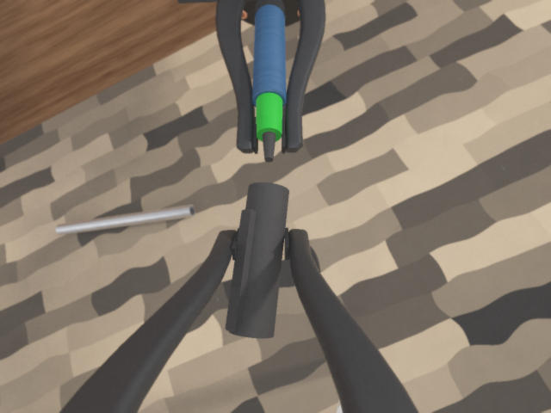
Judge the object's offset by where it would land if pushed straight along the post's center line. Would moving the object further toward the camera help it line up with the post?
Yes

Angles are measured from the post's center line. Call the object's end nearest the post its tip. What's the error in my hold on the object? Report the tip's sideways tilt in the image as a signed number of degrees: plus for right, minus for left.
6.3°

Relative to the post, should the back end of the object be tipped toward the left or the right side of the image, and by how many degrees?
Toward the right side, 6.3 degrees

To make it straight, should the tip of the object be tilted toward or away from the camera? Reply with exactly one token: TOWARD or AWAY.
AWAY
